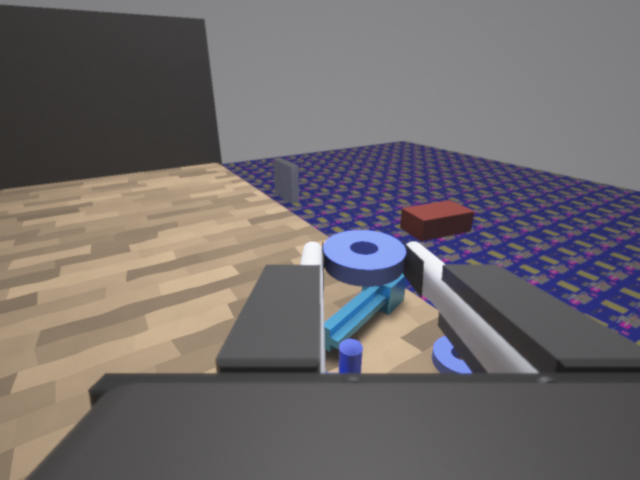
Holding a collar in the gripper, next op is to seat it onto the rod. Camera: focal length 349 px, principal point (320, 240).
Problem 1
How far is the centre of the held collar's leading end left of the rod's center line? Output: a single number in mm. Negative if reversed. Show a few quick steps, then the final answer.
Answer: Bottom at (363, 264), rod at (351, 347)
Gap along the axis ≈ 55.7 mm
Pushed straight on, it lands at (358, 345)
Its miss has a component of 6.9 px right
Scale that way ≈ 1.68 px/mm
Offset = 6.9 / 1.68 = 4.1 mm
Answer: -4.1

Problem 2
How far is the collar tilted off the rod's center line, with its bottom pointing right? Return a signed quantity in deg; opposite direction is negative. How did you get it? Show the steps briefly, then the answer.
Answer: Bottom at (363, 264)
10 mm back along its center line: (364, 247)
If it were straight, that would be at (364, 247)
The difference has a component of 0.0 px left
At about 1.94 px/mm, that's 0.0 / 1.94 = 0.0 mm
Its back end leans asin(0.0 / 10) = 0° that way
Answer: 0
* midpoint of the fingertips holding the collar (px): (362, 256)
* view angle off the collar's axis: 59°
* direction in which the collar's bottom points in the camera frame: [0.00, 0.89, 0.46]
